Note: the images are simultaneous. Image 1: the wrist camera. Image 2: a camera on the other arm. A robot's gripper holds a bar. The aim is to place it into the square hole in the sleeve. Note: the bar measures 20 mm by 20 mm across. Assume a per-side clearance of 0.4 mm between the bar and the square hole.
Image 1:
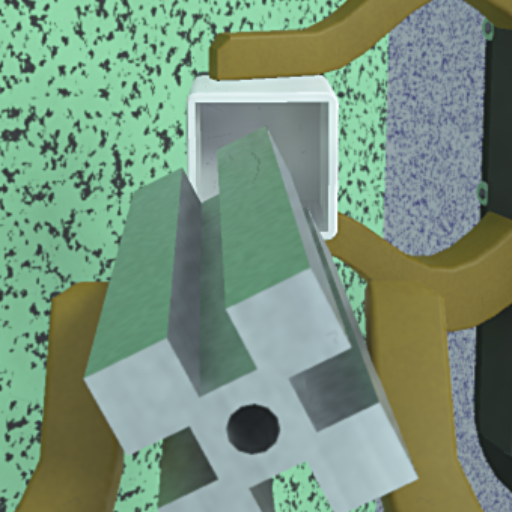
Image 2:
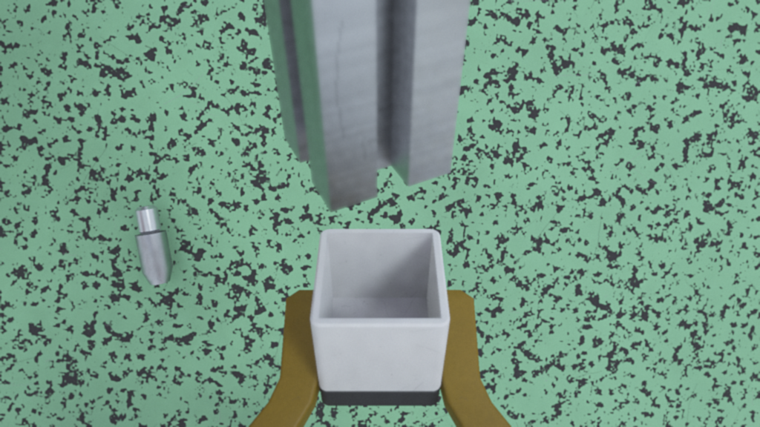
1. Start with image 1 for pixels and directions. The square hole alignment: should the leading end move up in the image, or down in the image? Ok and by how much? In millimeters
Up, 3 mm

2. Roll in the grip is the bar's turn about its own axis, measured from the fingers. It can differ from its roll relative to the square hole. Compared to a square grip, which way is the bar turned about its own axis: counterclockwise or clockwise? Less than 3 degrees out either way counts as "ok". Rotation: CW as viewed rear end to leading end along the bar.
Counterclockwise

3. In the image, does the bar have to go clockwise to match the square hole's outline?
Yes.

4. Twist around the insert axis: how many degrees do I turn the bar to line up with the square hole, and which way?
26°, clockwise
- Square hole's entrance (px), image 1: [262, 167]
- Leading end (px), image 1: [232, 222]
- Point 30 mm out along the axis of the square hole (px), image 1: [265, 216]
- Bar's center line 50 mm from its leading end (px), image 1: [246, 365]
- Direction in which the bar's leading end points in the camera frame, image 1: [-0.02, -0.18, 0.98]
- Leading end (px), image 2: [364, 154]
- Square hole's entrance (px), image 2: [380, 272]
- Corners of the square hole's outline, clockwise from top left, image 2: [327, 232], [432, 232], [441, 318], [318, 318]
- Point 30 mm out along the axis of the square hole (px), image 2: [380, 135]
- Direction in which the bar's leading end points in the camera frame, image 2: [0.00, 0.72, 0.70]
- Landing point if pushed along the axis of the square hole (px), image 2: [366, 255]
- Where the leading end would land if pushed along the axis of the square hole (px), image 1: [234, 183]
